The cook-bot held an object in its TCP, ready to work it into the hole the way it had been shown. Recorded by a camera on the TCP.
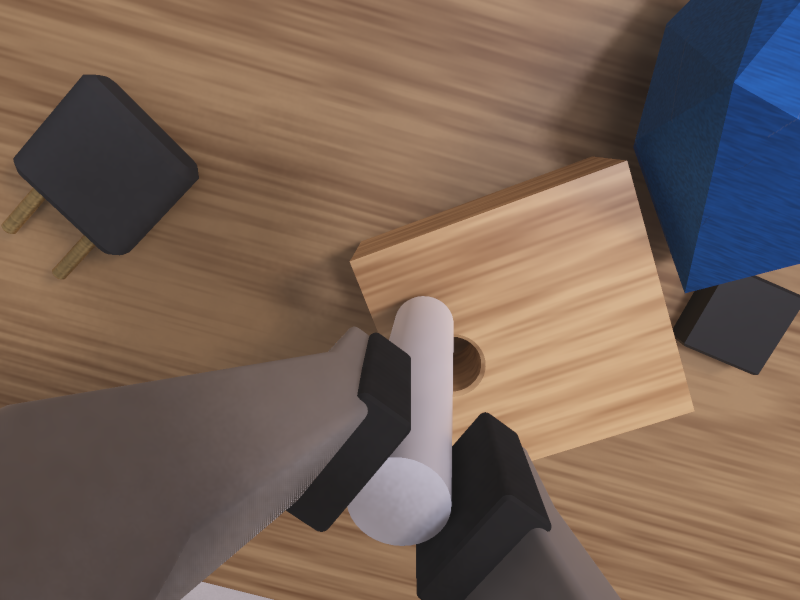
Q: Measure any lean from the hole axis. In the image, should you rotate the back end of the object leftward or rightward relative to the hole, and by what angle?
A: Rightward, 3°
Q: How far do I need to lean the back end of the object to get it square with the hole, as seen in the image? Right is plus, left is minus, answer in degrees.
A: 3°
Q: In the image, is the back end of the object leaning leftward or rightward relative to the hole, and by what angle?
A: Leftward, 3°
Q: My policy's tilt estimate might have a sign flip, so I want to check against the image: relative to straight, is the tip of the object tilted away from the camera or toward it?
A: The tip is tilted toward the camera.
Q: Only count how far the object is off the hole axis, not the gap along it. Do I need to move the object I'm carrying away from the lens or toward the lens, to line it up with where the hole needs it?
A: I need to move it away from the lens.
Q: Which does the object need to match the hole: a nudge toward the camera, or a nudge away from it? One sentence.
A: It needs a nudge away from the camera.
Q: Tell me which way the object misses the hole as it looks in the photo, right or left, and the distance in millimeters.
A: Left, 6 millimeters
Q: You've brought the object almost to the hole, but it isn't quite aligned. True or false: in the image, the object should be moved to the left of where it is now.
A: False
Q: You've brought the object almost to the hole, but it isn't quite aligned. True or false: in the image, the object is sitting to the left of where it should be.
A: True
